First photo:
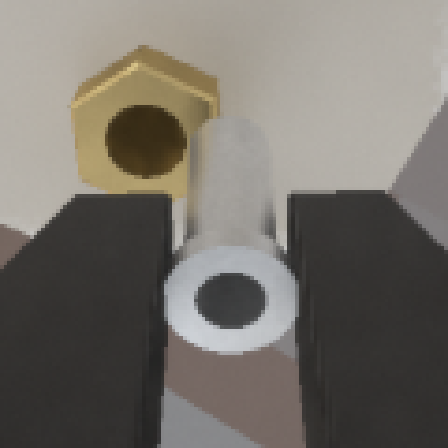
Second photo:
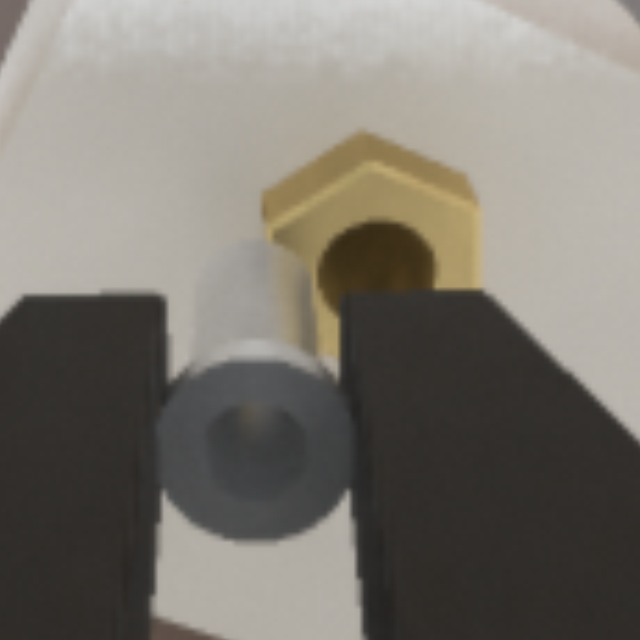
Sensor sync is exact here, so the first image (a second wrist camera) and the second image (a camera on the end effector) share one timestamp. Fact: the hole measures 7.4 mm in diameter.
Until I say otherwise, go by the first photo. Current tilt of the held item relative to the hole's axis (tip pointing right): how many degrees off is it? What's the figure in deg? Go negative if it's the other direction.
-4
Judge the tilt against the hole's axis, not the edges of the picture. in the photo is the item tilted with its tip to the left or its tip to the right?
left
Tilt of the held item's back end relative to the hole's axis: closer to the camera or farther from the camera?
farther
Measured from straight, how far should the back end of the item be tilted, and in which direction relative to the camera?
6°, toward the camera
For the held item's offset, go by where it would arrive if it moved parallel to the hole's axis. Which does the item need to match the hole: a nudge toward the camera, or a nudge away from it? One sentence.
It needs a nudge away from the camera.
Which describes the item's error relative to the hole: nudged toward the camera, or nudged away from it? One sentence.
It's nudged toward the camera.
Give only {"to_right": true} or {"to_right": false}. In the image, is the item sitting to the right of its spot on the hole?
{"to_right": true}
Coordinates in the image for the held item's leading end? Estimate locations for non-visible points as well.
(229, 151)
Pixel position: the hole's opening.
(145, 141)
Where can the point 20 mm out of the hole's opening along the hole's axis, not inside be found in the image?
(111, 259)
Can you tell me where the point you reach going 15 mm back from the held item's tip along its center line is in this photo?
(230, 259)
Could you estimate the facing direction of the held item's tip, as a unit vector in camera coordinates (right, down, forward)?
[0.00, -0.47, 0.88]
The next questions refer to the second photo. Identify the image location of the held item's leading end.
(253, 295)
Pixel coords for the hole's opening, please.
(376, 274)
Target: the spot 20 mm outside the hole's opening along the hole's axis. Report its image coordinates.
(429, 467)
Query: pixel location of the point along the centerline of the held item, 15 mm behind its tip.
(254, 408)
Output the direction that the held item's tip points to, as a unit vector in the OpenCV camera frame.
[0.00, -0.26, 0.97]
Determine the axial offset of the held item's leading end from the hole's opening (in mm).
2 mm
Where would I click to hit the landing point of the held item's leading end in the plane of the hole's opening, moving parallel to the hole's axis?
(252, 279)
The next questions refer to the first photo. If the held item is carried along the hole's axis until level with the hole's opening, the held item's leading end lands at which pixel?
(230, 141)
